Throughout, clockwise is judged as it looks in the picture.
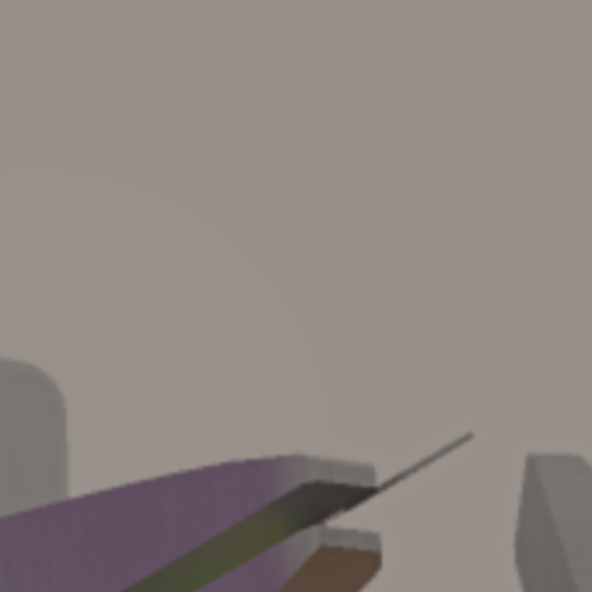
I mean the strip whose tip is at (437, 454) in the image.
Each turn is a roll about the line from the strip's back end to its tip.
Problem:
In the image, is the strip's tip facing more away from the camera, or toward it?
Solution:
Toward

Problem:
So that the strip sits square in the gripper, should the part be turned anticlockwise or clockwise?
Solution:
Clockwise

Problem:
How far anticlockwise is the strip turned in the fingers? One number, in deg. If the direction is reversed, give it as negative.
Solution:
32
